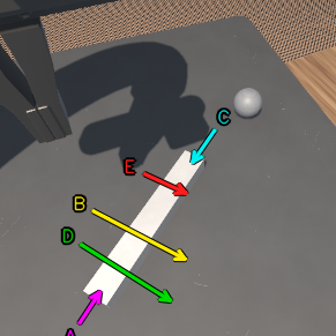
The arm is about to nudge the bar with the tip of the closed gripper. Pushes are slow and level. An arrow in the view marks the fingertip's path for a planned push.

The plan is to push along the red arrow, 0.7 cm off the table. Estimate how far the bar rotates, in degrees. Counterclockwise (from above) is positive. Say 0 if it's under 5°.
-24
